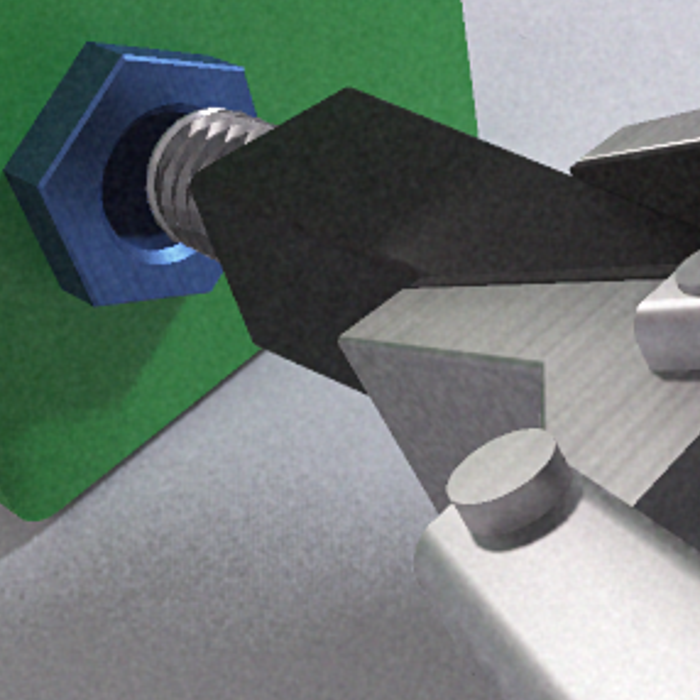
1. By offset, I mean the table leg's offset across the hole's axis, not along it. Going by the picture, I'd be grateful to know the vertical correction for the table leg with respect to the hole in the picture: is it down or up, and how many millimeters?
Down, 2 mm
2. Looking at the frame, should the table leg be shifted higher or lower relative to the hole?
Lower
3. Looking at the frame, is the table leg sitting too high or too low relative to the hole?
Too high
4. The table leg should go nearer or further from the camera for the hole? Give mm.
Further, 3 mm.
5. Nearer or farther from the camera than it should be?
nearer
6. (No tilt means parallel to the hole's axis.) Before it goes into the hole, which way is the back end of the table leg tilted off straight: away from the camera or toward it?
The back end is tilted 7° toward the camera.
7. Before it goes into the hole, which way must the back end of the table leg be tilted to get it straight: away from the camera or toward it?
The back end must be tilted 7° away from the camera.
